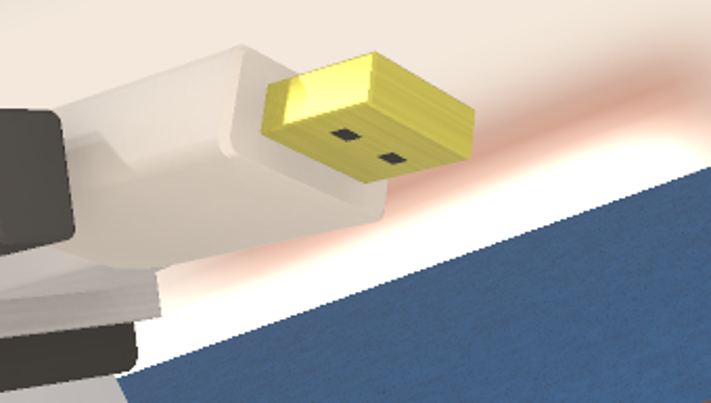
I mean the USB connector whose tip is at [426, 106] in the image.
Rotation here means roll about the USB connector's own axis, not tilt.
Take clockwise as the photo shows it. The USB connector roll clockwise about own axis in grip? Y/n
Yes
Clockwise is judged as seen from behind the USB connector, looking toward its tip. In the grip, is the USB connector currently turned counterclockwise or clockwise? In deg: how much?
Counterclockwise, 21 degrees
